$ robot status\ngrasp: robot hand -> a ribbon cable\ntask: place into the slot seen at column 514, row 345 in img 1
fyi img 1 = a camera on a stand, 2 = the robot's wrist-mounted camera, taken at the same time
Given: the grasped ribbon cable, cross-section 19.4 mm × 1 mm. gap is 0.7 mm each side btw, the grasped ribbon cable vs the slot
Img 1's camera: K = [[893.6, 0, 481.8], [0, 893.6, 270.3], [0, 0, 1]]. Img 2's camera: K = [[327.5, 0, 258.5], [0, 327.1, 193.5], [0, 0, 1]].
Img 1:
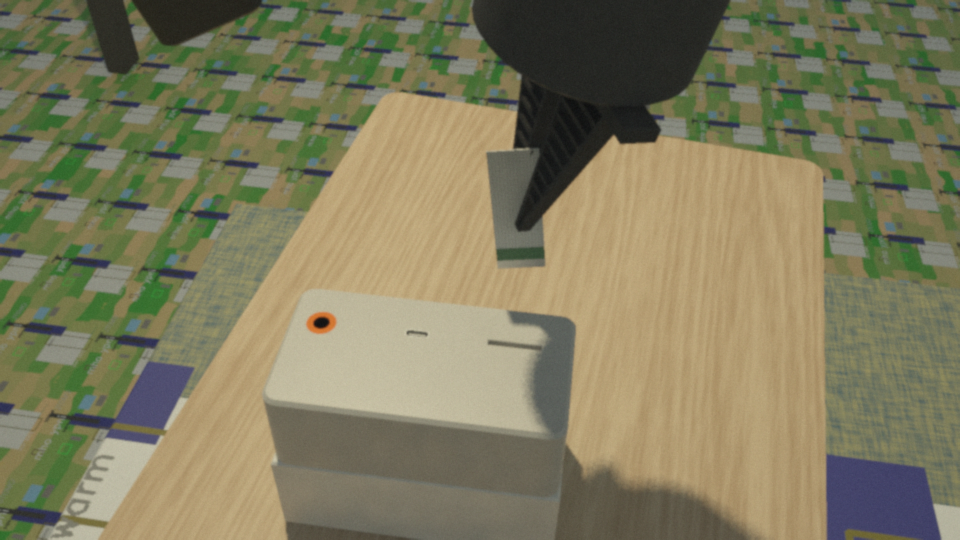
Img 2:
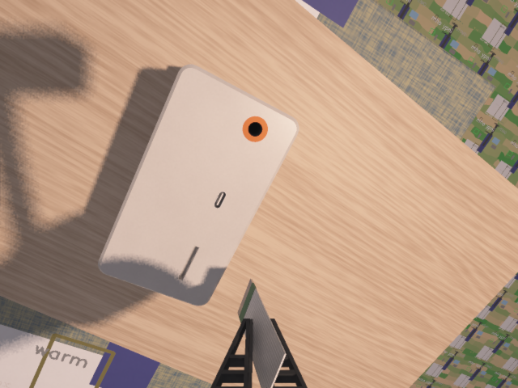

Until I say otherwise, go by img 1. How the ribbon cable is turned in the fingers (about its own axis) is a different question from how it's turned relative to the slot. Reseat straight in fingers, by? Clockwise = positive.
-21°

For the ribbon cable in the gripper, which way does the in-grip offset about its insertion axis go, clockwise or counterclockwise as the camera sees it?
clockwise

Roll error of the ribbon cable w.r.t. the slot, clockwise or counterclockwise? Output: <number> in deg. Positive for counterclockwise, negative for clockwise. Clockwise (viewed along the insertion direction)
6

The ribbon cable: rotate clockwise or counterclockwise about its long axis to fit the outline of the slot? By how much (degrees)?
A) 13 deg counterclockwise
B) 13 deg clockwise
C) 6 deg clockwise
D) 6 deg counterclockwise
C

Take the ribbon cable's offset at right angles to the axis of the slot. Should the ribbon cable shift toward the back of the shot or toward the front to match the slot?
Toward the front

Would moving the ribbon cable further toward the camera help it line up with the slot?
Yes

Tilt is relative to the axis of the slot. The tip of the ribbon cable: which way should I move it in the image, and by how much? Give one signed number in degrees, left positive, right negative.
7°

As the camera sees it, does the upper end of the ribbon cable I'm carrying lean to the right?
No

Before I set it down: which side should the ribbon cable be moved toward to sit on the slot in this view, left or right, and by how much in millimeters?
Left, 0.7 millimeters

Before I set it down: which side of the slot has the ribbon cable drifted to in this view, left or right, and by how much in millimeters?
Right, 0.7 millimeters

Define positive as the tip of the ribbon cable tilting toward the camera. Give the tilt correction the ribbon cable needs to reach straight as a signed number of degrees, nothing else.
-5

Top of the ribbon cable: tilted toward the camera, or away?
Away
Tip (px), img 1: (521, 266)
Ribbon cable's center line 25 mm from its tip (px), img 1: (517, 216)
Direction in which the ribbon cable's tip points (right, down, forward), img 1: [0.09, 0.78, 0.62]
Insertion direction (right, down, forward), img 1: [-0.02, 0.72, 0.69]
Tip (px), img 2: (244, 295)
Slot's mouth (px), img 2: (188, 263)
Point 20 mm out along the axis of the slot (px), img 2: (184, 285)
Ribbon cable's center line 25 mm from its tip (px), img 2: (256, 325)
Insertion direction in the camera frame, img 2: [-0.12, -0.30, 0.95]
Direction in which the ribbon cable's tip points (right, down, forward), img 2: [-0.24, -0.23, 0.94]
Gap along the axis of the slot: 12.5 mm
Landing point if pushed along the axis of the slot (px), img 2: (242, 282)
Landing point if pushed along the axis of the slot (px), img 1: (520, 288)
